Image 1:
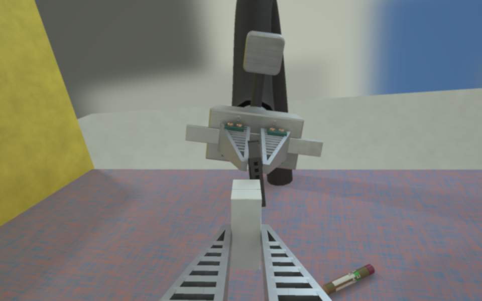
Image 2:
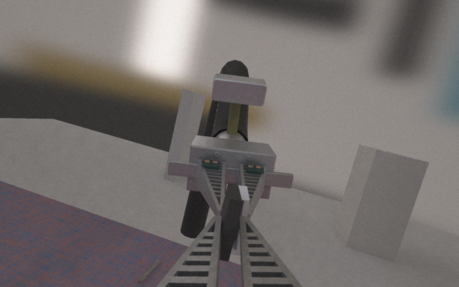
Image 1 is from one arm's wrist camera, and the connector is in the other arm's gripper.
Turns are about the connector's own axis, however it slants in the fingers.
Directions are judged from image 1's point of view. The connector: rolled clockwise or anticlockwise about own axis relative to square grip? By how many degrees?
Anticlockwise, 13 degrees
